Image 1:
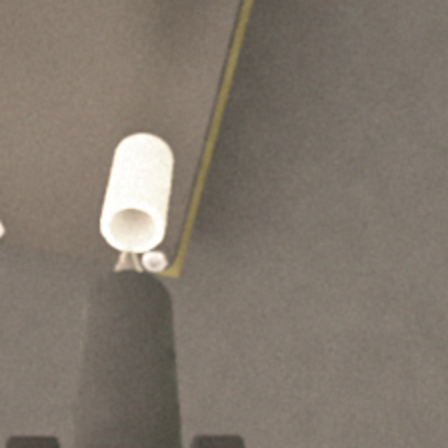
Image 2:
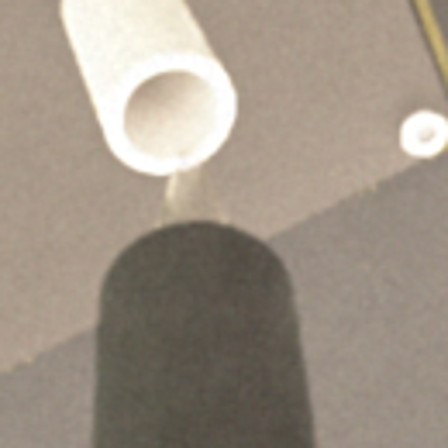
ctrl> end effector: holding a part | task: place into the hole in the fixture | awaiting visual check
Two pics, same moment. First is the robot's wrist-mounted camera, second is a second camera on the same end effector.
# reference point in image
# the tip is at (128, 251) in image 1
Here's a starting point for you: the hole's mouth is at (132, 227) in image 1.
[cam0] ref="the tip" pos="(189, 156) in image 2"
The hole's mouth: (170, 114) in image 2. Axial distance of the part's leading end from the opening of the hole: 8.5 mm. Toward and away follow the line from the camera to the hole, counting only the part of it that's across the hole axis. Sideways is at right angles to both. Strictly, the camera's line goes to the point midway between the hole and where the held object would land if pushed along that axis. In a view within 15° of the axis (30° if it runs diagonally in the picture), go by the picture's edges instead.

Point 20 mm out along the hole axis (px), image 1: (122, 286)
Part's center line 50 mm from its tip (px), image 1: (127, 392)
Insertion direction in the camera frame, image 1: [0.10, -0.65, 0.75]
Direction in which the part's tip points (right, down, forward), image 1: [0.00, -0.51, 0.86]
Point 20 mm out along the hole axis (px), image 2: (219, 220)
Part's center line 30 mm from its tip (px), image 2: (199, 357)
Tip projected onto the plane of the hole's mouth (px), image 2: (170, 115)
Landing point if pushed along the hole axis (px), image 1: (132, 227)
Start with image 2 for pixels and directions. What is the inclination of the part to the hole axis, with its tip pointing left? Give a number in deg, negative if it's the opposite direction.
-11.5
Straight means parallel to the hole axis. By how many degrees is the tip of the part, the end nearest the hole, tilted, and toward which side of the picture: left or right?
11.5° to the right
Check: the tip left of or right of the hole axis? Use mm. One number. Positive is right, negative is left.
-0.1
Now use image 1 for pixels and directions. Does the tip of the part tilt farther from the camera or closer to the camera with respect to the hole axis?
Farther
